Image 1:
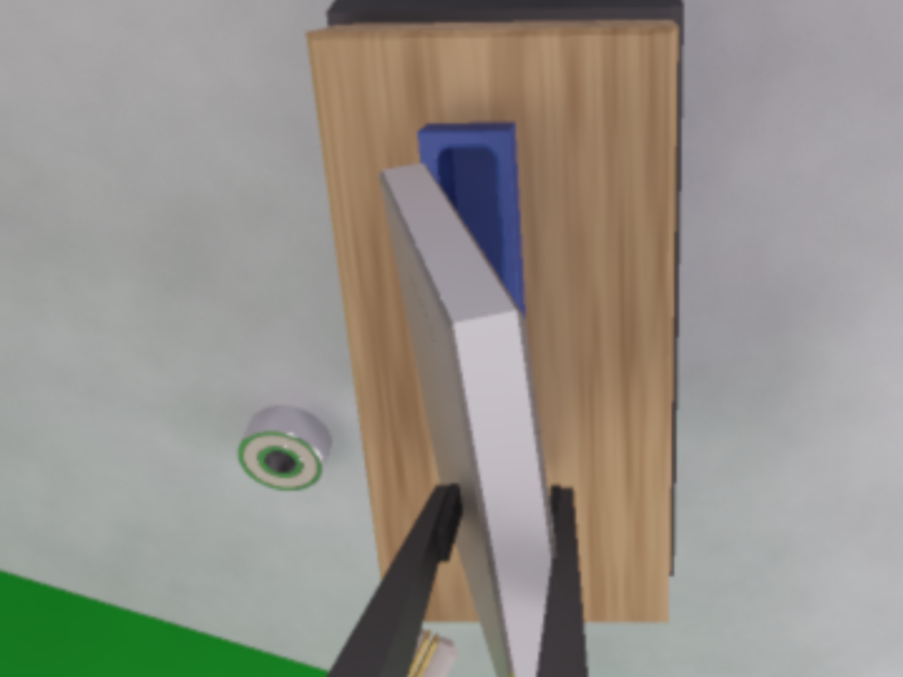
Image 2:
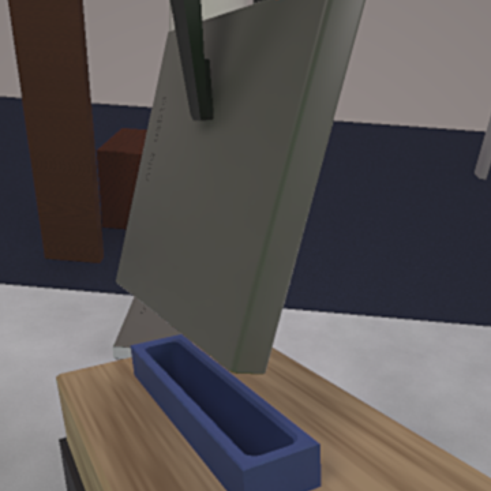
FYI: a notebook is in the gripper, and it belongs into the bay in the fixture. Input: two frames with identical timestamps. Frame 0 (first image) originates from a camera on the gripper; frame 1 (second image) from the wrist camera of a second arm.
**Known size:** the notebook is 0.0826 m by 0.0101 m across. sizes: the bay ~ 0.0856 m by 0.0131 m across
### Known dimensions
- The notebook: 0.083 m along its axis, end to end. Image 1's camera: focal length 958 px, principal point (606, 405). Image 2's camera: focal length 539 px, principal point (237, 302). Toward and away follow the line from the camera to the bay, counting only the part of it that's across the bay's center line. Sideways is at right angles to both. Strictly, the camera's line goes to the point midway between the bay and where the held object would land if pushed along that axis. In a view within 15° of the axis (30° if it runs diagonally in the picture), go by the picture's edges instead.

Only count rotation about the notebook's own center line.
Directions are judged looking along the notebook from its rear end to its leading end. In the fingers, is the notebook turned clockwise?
no

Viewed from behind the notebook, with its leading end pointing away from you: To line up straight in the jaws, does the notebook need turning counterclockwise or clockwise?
clockwise
